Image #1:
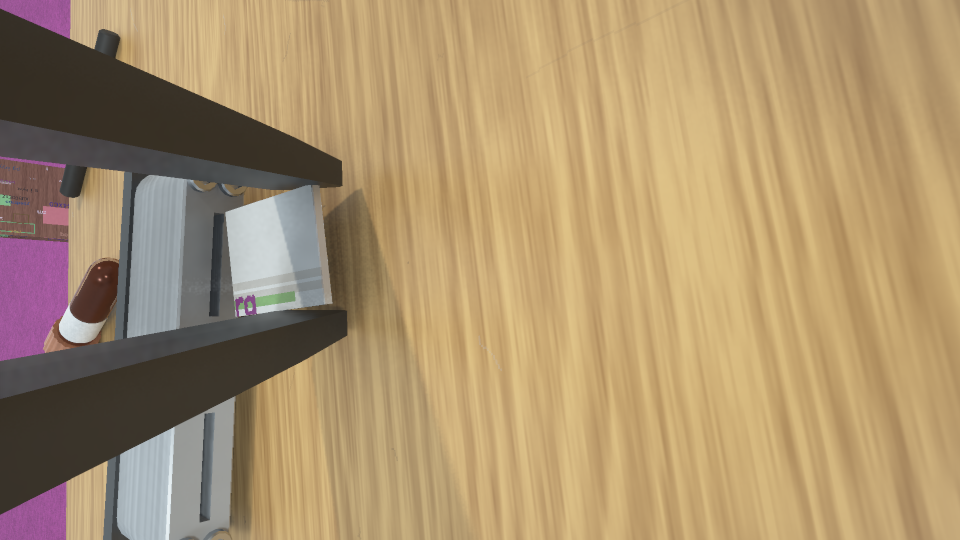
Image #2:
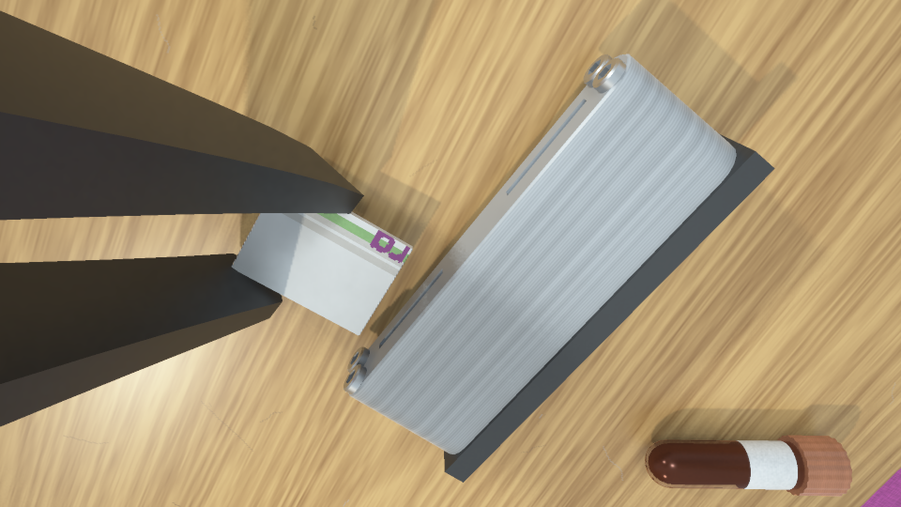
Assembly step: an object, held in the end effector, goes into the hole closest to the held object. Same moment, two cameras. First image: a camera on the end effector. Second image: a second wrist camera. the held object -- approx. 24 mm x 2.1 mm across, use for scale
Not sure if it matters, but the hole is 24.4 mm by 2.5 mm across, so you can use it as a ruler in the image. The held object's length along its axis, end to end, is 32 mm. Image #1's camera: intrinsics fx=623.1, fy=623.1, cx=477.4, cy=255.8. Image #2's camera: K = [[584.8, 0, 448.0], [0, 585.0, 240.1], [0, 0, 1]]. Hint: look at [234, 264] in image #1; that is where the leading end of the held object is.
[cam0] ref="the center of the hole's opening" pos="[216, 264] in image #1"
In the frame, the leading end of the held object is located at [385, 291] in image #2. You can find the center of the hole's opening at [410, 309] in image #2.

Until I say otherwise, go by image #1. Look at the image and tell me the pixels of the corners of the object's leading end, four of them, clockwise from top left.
[224, 212], [233, 212], [243, 315], [235, 316]

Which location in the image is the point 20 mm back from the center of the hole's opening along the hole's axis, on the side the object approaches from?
[260, 262]

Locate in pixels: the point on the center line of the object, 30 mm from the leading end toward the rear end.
[316, 245]

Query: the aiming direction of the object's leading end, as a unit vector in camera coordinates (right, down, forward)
[-0.78, 0.13, 0.61]

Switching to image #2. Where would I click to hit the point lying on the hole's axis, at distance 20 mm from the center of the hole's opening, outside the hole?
[335, 261]

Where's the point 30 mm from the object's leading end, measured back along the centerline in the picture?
[265, 225]

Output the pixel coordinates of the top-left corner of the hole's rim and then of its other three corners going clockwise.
[442, 268], [442, 273], [378, 349], [379, 343]

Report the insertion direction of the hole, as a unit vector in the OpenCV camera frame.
[0.79, 0.55, 0.26]

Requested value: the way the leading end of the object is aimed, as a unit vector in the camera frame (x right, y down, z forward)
[0.85, 0.49, 0.17]

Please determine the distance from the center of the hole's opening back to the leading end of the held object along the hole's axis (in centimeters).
0.68 cm

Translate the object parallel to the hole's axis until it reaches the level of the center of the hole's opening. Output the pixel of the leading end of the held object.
[410, 307]

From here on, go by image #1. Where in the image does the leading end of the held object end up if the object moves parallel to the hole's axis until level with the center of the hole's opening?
[220, 264]

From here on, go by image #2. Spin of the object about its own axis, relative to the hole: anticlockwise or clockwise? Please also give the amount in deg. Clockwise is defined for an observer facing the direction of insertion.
anticlockwise, 6°

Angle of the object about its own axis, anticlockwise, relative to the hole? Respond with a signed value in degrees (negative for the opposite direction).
6

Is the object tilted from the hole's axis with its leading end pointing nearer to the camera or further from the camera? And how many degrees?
nearer, 6°

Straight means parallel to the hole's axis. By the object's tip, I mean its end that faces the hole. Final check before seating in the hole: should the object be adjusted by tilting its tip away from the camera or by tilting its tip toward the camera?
It should be adjusted by tilting its tip 6° away from the camera.

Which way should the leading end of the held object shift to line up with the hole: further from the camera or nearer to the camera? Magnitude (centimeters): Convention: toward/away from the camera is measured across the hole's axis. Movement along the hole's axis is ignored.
nearer, 0.08 cm

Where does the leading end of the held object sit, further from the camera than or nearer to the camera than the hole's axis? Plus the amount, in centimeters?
further, 0.08 cm
